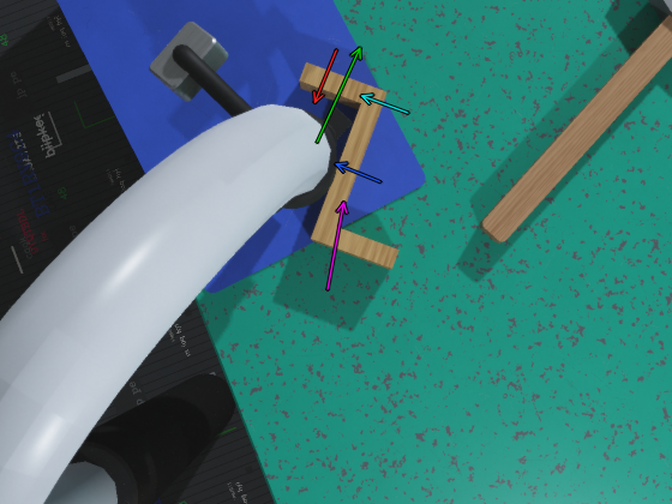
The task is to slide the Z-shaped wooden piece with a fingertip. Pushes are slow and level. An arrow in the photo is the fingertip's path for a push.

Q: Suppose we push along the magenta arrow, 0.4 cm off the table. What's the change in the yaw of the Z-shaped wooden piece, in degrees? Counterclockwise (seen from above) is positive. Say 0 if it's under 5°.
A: 0
